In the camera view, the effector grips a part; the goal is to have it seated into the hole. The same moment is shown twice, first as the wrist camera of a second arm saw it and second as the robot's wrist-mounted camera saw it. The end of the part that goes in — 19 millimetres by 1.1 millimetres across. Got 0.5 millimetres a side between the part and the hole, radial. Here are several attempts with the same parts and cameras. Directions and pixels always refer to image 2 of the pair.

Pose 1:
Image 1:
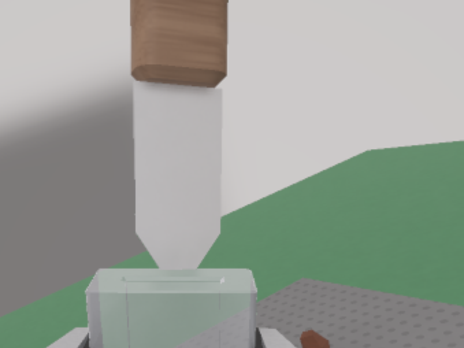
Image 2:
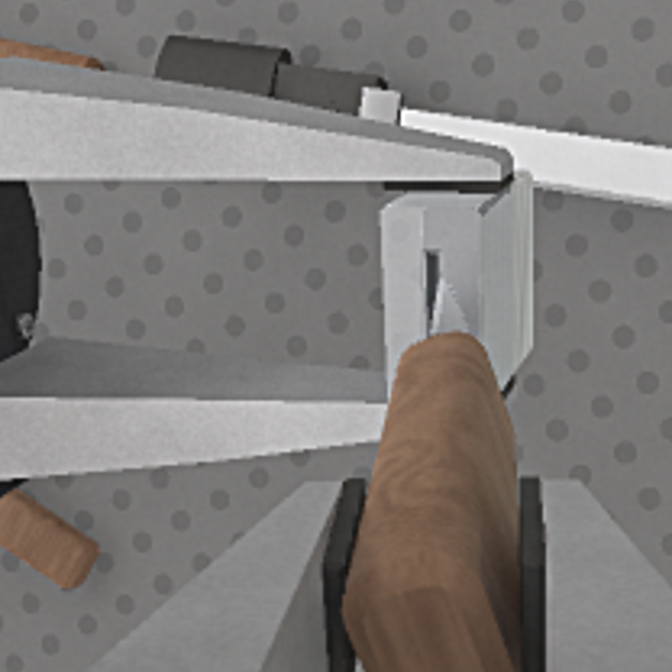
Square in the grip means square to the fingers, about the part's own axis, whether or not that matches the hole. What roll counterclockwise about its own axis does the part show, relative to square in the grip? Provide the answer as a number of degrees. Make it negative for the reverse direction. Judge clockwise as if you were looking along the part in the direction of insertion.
18

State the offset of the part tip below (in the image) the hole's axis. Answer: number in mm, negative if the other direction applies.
1
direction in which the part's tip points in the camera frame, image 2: [-0.01, -0.36, 0.93]

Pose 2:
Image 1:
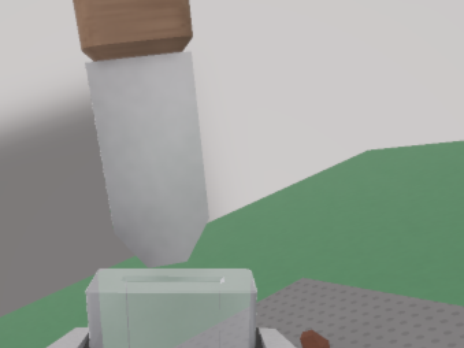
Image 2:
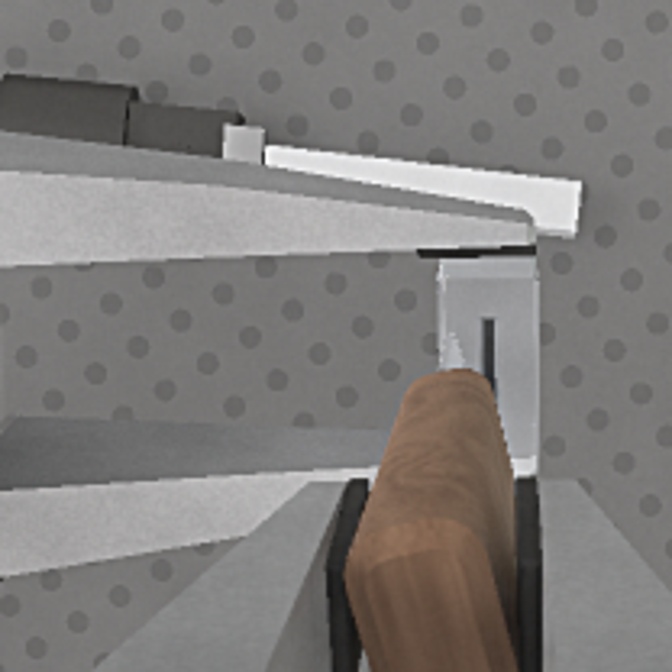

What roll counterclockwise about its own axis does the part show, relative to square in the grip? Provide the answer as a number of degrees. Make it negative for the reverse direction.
13

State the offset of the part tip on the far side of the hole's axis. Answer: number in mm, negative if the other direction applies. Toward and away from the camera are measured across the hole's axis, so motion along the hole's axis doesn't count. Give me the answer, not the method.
-1
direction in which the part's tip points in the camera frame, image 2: [0.00, -0.25, 0.97]
